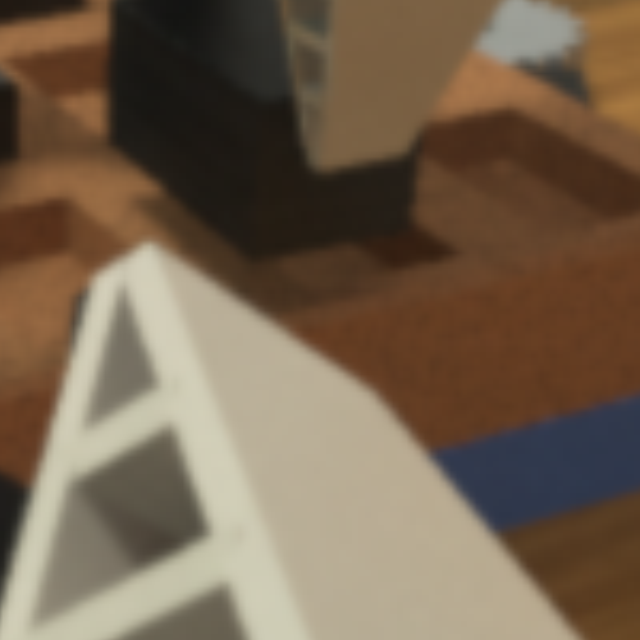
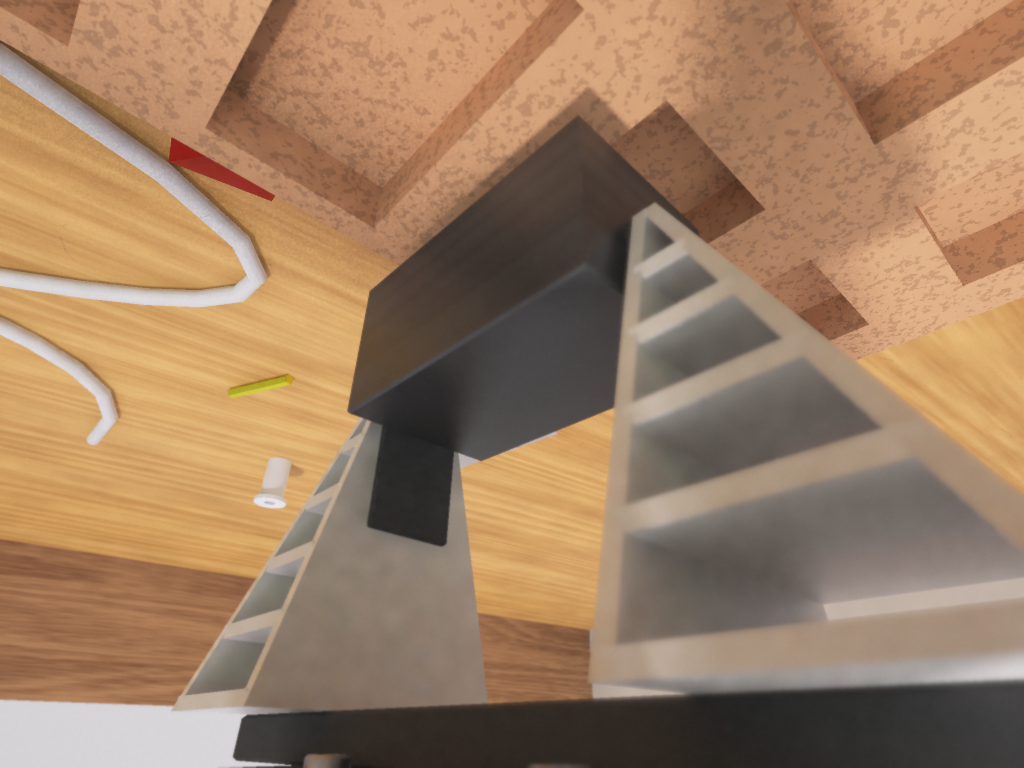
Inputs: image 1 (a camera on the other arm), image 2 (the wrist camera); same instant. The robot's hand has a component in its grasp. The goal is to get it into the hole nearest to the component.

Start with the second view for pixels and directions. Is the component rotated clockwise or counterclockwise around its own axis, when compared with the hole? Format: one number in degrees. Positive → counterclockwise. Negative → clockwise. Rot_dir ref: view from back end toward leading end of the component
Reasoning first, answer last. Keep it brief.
Across its leading end, its midline runs from (457, 217) to (575, 296)
Matched to the hole, that would run from (456, 218) to (576, 296)
So it's rolled about 1° clockwise
Answer: -1
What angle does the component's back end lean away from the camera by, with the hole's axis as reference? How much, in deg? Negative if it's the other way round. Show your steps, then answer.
If it were straight, the component would be seen about 47° from end-on
It's seen about 48° from end-on
Its back end leans 48 - 47 = 1° away from the camera, so its leading end points towards the camera
Answer: 1
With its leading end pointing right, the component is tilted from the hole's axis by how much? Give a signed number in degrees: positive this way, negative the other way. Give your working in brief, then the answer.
Leading end at (521, 260)
20 mm back along its center line: (519, 364)
If it were straight, that would be at (520, 362)
The difference has a component of 0.6 px left
At about 6.81 px/mm, that's 0.6 / 6.81 = 0.1 mm
Its back end leans asin(0.1 / 20) = 0° that way
Answer: 0
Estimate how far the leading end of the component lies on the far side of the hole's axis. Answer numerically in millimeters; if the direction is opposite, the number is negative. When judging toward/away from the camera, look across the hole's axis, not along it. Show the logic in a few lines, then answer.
The second view: leading end at (521, 260), hole at (597, 244)
The first view: leading end at (251, 187), hole at (304, 214)
Let g be the gap along the axis, d the offset away from the second view's camera, and s the offset to the right in the second view
s ≈ -13.1 mm
In the second view it looks 1.3 mm out along the axis: 0.71 g + 0.7 d + 0.06 s = 1.3
In the first view it looks -8.6 mm across the axis (right is positive): 0.99 d + 0.16 s = -8.6
Solving: g = 9.4 mm, d = -6.6 mm
Answer: -6.6
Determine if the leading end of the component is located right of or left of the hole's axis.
Left
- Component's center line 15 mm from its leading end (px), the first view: (258, 94)
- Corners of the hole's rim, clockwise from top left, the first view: (157, 177), (300, 148), (465, 255), (310, 291)
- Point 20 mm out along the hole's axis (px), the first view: (312, 96)
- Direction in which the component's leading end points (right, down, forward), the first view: [-0.02, 0.82, 0.57]
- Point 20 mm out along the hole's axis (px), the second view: (604, 333)
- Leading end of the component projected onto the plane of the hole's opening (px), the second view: (522, 220)
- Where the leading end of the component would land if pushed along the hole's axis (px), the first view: (248, 242)
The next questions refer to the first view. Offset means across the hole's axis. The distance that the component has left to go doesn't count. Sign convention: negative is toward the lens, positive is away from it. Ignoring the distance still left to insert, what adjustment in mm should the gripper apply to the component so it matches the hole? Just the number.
11.8
